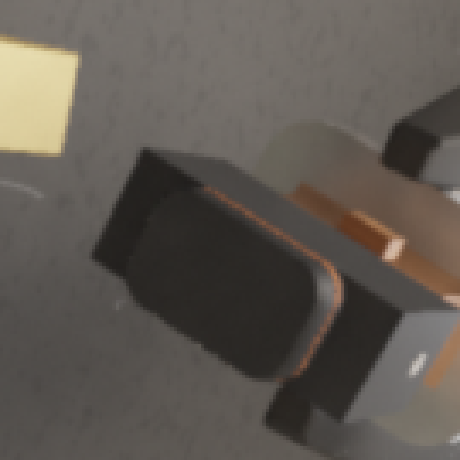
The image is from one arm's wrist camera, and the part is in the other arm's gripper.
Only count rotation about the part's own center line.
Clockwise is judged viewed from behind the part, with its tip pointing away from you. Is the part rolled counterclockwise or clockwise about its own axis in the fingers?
counterclockwise
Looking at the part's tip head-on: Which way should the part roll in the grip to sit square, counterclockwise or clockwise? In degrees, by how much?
5.5° counterclockwise
